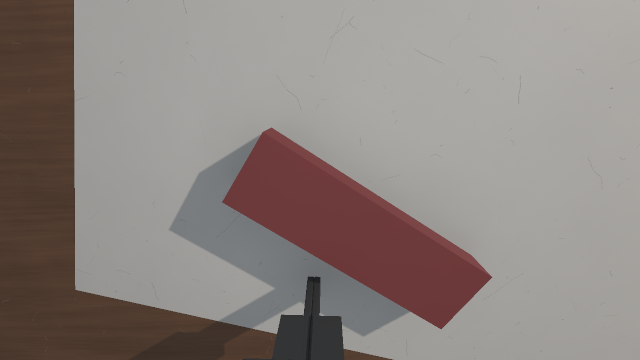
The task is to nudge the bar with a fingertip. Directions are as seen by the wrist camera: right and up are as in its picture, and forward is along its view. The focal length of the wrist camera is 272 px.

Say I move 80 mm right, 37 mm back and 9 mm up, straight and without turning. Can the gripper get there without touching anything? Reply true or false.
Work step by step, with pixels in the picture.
Path of the gripper's tip: (314, 286) to (475, 296)
Height above the table: 6 mm to 37 mm
After 28 mm, a finger hits the bar at (365, 285).
Answer: false
